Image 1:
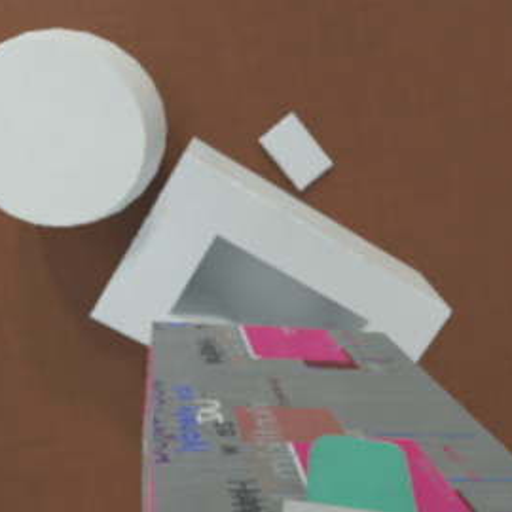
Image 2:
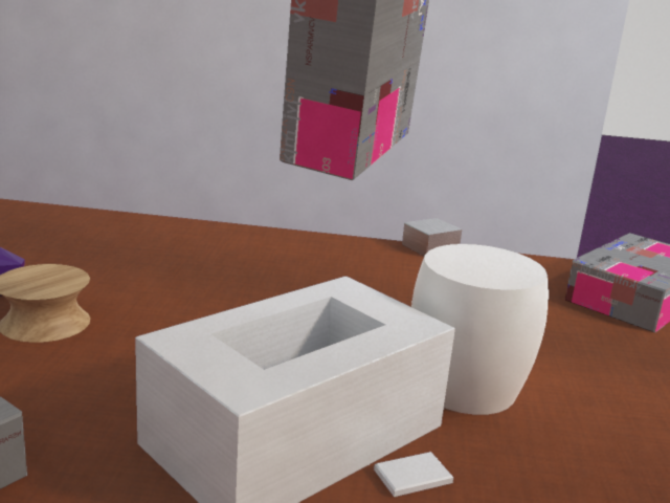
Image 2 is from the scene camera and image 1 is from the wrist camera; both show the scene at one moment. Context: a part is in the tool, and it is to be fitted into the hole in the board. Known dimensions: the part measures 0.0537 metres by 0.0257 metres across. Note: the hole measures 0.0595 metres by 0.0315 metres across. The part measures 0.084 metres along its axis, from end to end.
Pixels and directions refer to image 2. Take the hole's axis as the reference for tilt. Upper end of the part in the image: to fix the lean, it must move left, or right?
left

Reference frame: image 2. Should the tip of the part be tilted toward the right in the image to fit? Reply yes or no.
yes

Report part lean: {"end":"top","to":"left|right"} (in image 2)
{"end":"top","to":"right"}

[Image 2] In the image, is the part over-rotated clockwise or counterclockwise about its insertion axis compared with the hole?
counterclockwise

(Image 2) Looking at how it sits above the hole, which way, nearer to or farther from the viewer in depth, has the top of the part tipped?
Toward the viewer

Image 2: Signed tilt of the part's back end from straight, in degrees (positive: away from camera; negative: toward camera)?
-8°

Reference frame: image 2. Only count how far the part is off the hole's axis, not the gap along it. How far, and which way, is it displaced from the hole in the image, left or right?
12 mm right

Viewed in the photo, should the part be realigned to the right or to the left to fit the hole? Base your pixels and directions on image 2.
Left

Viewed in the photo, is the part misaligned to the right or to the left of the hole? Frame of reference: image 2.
Right

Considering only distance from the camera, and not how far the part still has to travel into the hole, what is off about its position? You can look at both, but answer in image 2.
It is too far from the camera

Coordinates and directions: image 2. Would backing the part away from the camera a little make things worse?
Yes

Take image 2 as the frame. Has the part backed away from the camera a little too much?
Yes
